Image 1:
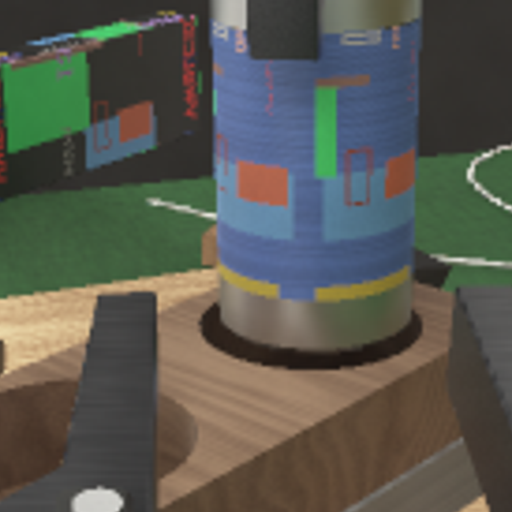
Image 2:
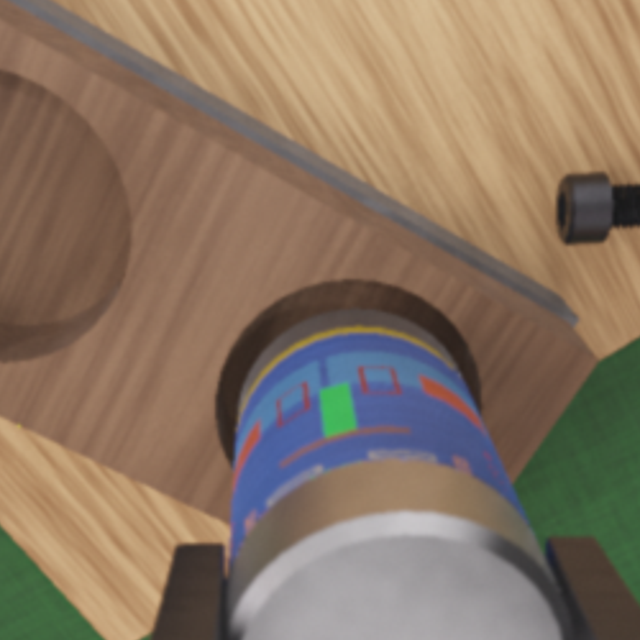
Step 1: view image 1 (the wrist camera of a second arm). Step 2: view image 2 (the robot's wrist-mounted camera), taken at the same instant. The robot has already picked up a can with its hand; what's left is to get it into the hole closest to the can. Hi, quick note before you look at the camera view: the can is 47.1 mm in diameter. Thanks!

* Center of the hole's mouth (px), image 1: (310, 322)
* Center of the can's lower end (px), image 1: (315, 317)
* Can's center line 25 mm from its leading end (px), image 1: (315, 221)
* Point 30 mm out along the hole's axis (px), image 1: (311, 207)
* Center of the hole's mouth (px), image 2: (348, 411)
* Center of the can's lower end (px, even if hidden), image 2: (352, 418)
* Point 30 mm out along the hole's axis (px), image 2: (359, 472)
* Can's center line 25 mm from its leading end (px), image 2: (361, 468)
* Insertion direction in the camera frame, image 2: [-0.03, -0.47, 0.88]
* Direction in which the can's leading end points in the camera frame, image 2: [-0.03, -0.46, 0.89]
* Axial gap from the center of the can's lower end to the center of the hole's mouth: 1 mm
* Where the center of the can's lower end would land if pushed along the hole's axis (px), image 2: (352, 416)
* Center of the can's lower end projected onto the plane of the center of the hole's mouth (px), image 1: (315, 322)
